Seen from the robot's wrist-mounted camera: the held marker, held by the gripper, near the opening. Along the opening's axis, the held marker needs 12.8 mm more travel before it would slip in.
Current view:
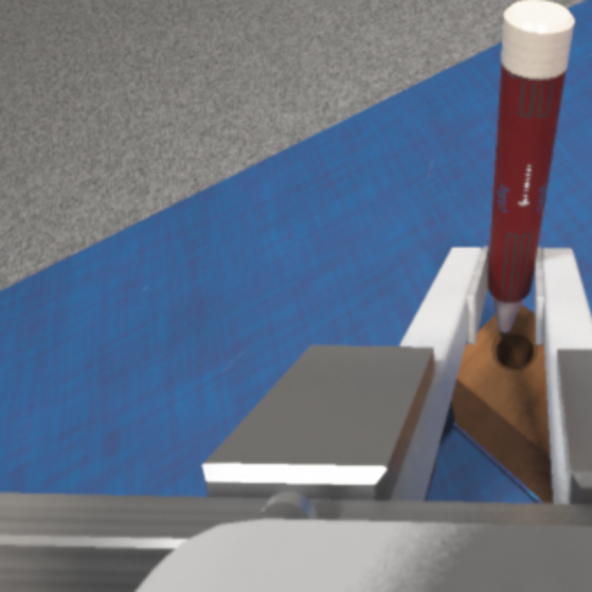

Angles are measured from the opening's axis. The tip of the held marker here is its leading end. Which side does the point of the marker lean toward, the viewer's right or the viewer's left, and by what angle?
The viewer's left, 5°

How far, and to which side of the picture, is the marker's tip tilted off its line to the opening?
5° to the left

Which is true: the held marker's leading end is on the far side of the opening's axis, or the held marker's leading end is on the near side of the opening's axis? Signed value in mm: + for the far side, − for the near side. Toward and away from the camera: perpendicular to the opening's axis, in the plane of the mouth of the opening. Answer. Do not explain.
-3.6

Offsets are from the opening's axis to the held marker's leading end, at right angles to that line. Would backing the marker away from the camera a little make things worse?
No

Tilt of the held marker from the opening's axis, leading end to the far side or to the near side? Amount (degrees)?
1° to the near side

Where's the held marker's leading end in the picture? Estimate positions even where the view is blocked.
(503, 339)

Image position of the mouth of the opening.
(514, 348)

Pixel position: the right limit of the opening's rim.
(534, 347)

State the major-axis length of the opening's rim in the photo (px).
38

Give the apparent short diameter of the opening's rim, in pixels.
35

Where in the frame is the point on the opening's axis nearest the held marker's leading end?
(514, 329)

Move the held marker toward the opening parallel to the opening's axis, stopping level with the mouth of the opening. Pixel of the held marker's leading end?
(504, 358)

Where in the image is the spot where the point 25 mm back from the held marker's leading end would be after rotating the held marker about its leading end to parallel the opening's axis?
(500, 296)
